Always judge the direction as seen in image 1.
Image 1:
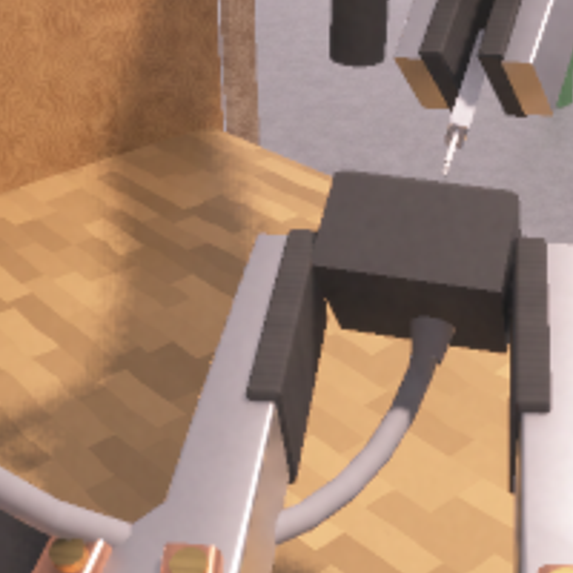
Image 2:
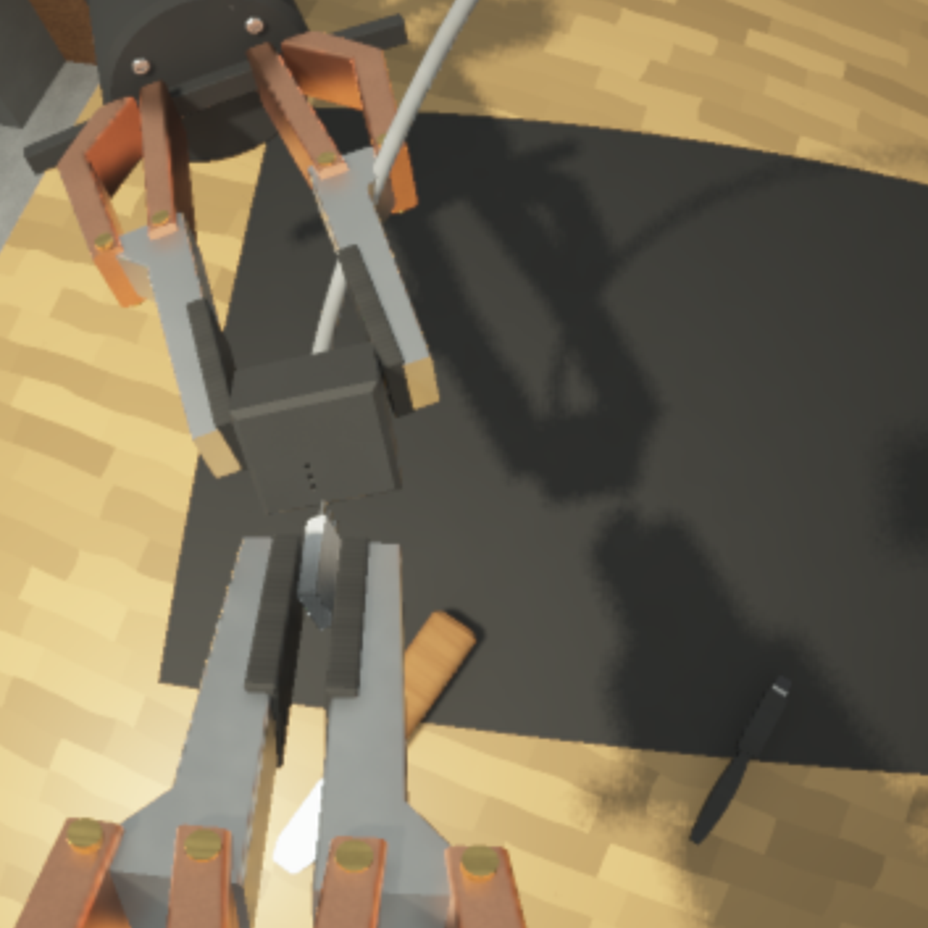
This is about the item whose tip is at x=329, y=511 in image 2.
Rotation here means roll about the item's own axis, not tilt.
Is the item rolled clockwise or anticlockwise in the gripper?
Clockwise
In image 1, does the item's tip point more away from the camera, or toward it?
Toward
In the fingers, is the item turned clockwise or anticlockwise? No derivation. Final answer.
Clockwise
